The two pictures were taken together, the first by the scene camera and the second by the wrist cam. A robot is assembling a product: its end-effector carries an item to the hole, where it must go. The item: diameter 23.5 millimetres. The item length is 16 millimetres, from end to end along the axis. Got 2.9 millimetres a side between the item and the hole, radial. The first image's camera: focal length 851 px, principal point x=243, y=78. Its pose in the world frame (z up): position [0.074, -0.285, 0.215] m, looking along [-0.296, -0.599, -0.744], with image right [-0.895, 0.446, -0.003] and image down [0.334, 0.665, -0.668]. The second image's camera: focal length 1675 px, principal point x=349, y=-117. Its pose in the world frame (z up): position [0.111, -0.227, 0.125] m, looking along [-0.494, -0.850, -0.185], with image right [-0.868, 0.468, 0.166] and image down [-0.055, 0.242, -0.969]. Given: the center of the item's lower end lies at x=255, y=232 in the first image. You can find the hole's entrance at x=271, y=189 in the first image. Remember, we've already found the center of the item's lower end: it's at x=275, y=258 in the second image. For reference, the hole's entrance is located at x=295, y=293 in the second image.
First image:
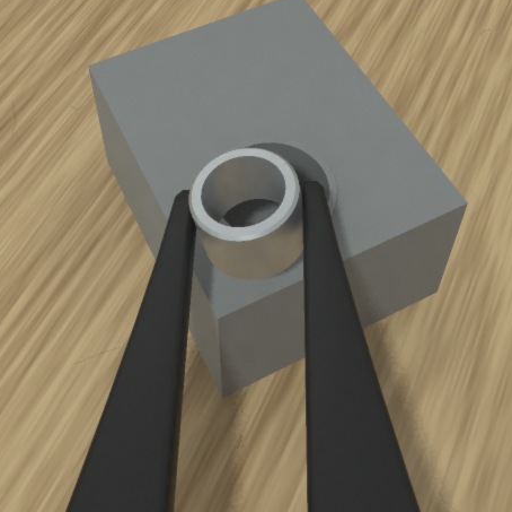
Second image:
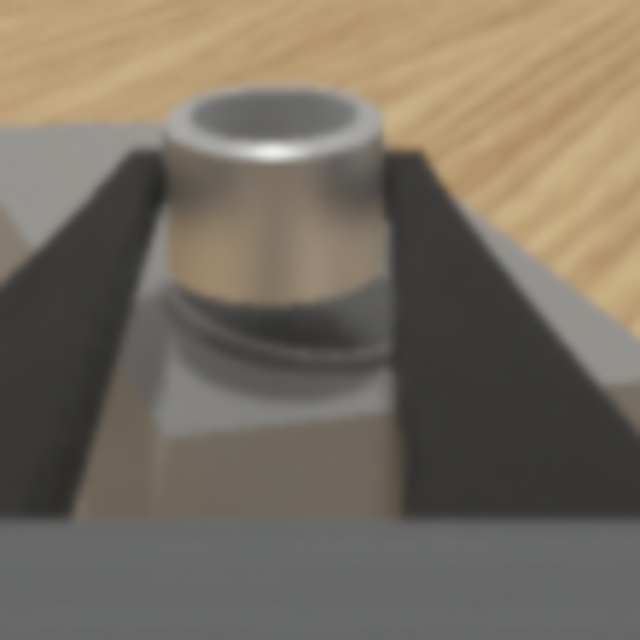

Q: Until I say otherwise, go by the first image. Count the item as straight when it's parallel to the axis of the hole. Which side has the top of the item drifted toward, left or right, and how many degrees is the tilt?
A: Left, 9.6°
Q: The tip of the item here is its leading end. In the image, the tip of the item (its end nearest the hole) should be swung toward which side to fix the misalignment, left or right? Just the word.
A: left
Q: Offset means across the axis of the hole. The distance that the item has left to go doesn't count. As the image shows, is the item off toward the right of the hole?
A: No
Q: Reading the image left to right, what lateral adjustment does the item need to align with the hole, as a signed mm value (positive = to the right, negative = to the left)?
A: +3 mm
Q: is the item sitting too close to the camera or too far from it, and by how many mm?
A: too close to the camera, 21 mm
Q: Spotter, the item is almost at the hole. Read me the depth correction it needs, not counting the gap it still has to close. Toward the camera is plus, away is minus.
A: -21 mm
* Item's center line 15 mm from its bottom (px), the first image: x=244, y=193
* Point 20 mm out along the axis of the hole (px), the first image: x=273, y=139
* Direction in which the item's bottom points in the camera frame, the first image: [0.17, 0.67, 0.72]
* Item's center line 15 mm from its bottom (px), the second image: x=274, y=125
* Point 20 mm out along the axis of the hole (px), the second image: x=322, y=138
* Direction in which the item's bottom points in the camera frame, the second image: [0.00, 0.98, 0.18]
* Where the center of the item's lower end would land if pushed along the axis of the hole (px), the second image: x=256, y=368
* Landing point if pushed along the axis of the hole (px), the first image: x=254, y=262
